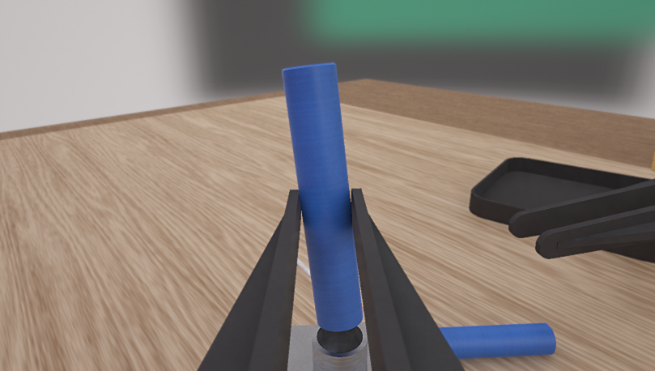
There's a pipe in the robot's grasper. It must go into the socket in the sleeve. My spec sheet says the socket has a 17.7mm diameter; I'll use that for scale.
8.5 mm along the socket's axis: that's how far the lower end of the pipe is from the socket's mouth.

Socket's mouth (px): [339, 335]
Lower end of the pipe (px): [339, 317]
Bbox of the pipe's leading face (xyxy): [317, 305, 363, 331]
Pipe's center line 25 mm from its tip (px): [332, 256]
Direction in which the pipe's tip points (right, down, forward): [0.12, 0.96, 0.26]
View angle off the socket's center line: 47.7°
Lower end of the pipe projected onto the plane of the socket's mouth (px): [340, 335]
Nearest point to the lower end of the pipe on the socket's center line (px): [339, 317]

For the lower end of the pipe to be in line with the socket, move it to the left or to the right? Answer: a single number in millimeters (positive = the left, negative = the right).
+0.1

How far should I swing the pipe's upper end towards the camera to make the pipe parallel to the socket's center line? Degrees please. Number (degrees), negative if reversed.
+7.9

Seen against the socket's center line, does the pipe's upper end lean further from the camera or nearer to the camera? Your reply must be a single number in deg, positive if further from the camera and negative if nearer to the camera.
+7.9
